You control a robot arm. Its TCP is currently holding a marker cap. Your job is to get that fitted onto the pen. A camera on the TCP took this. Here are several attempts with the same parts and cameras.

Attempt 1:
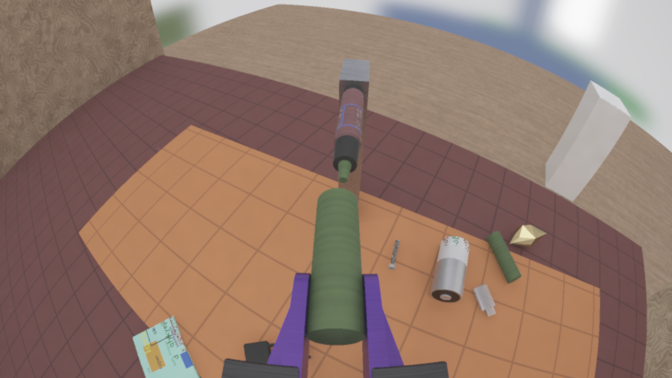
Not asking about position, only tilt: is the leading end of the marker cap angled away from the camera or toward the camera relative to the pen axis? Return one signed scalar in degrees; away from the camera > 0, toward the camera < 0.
8.0
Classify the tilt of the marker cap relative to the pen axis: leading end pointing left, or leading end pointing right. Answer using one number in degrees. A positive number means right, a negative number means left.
-4.6
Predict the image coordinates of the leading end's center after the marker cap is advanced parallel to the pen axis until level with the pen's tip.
(340, 177)

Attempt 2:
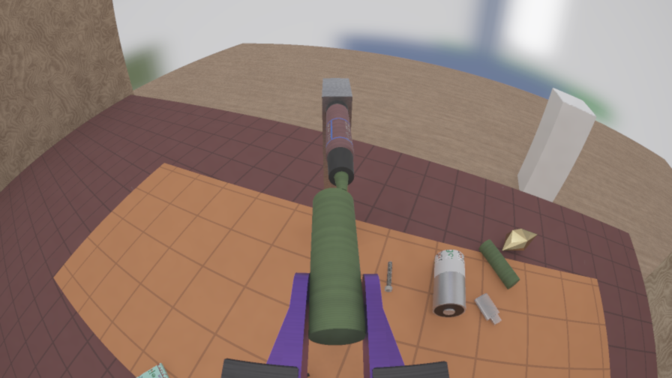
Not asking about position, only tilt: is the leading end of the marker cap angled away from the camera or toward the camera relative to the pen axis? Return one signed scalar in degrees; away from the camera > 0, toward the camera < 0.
0.0
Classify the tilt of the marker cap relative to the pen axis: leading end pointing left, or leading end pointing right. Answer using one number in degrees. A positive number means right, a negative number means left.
0.0
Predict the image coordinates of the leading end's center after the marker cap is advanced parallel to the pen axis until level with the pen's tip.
(333, 195)

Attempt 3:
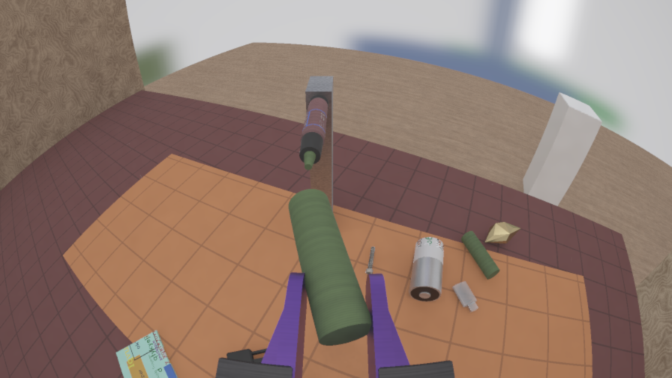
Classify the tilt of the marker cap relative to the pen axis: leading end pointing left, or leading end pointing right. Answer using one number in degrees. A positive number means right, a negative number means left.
-15.6
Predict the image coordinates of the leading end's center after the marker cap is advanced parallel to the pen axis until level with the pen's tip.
(314, 160)

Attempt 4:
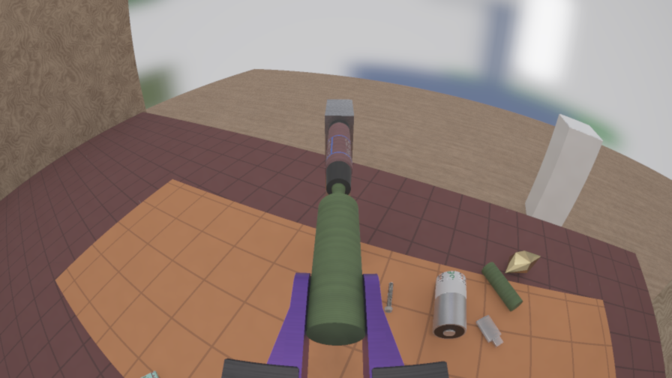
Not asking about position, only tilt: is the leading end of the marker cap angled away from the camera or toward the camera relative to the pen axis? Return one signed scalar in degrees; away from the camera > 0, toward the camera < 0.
-0.3
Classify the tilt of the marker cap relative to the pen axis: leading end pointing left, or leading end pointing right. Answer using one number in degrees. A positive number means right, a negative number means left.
0.4
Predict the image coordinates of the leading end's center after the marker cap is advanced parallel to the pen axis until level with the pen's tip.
(338, 202)

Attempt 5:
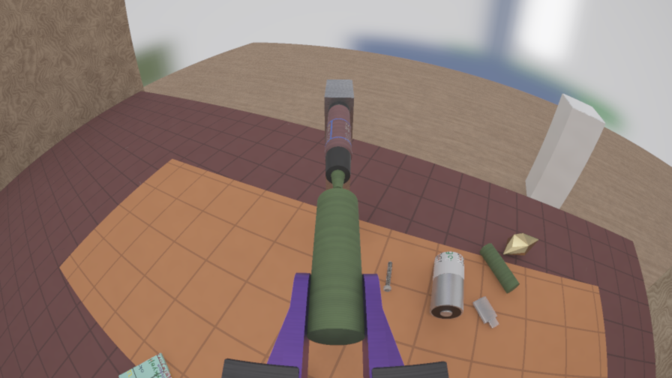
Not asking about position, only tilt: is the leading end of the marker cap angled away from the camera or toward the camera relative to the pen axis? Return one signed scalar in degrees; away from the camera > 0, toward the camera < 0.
0.0
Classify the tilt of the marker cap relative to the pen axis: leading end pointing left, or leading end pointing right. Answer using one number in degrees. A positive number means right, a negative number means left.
0.0
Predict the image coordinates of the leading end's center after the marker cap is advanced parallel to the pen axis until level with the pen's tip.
(337, 189)

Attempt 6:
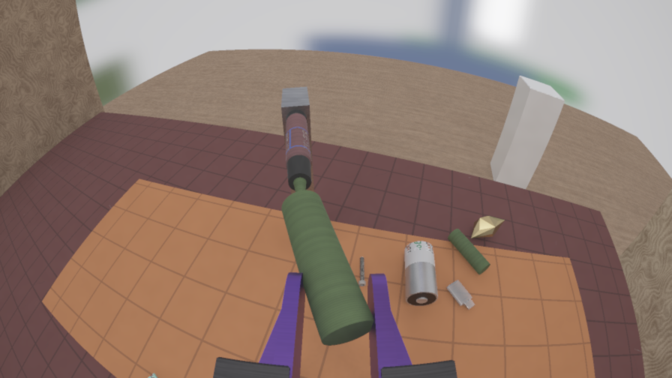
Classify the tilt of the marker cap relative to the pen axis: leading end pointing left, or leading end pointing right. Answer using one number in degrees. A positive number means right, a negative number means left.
-10.4
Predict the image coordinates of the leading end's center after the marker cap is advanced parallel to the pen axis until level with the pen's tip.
(299, 184)

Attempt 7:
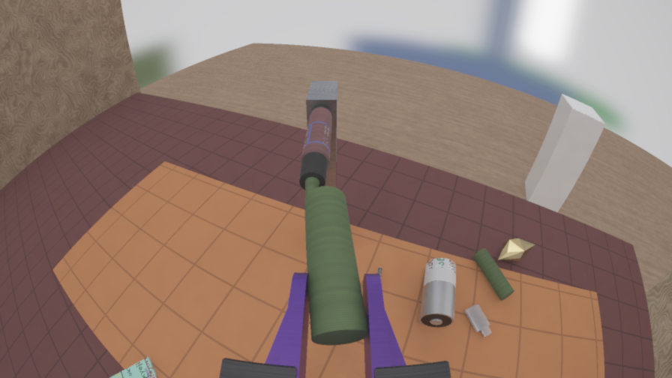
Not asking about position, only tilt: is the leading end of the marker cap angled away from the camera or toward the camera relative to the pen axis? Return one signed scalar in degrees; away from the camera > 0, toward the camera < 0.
-1.7
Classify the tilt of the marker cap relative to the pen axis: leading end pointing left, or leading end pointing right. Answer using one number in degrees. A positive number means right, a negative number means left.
-6.8
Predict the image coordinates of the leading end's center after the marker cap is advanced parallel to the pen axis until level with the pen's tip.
(325, 198)

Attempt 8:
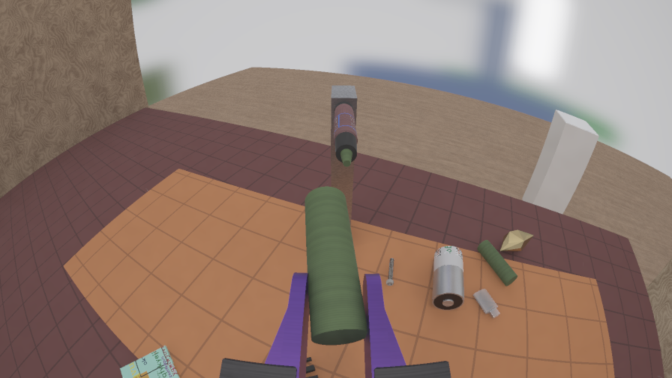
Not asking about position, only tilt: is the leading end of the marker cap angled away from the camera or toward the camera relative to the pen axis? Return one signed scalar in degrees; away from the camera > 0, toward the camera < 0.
-7.1
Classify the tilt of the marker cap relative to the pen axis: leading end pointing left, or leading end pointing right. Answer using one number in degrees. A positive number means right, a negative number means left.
-5.8
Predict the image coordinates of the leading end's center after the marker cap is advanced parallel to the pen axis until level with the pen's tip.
(327, 162)
